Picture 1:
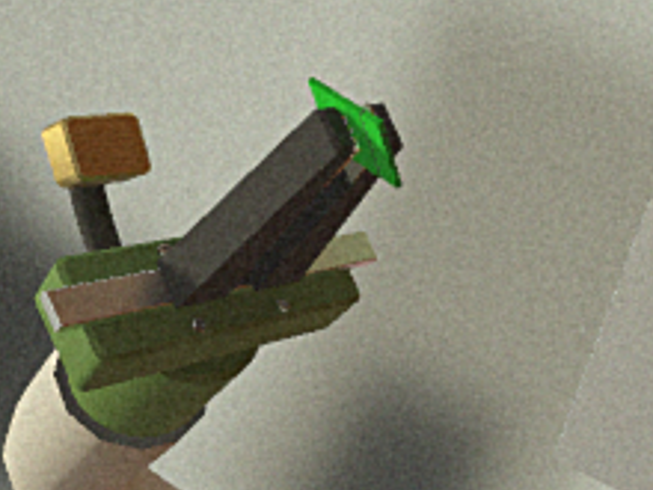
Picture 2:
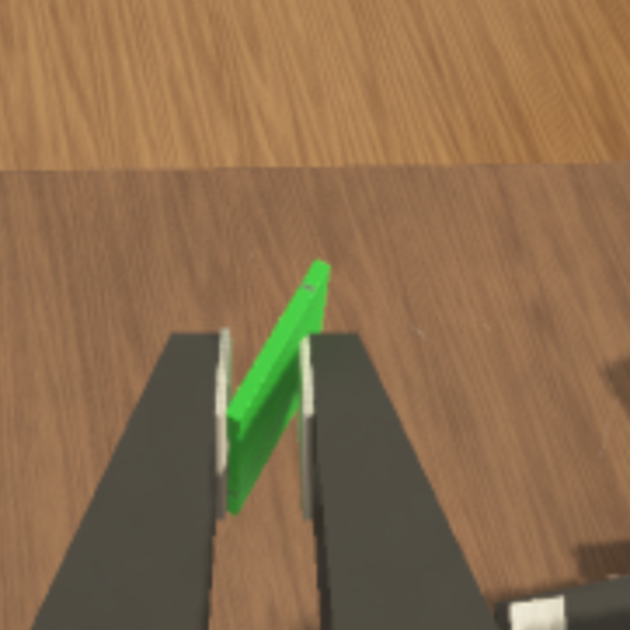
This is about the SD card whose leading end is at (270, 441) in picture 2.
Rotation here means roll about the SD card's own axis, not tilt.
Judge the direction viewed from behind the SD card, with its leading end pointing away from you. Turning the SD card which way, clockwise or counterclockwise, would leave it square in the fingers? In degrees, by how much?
Counterclockwise, 27.7°

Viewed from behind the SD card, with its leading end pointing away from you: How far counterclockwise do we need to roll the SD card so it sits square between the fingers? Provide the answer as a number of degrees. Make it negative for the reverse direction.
27.7

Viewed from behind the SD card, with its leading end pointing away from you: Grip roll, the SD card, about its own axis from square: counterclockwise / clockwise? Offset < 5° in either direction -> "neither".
Clockwise
